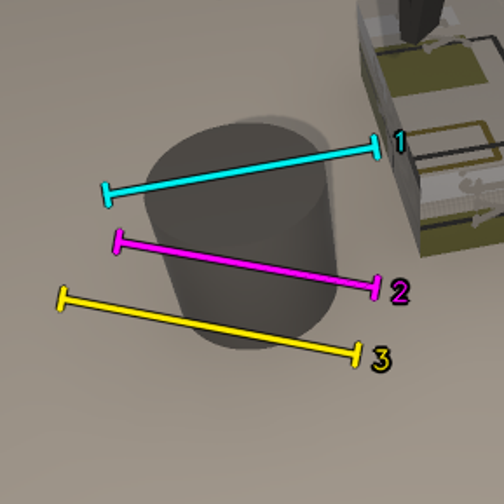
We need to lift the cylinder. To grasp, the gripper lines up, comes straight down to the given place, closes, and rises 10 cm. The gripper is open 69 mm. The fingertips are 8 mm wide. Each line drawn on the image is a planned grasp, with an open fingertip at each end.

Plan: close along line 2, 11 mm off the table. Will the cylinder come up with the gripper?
Yes
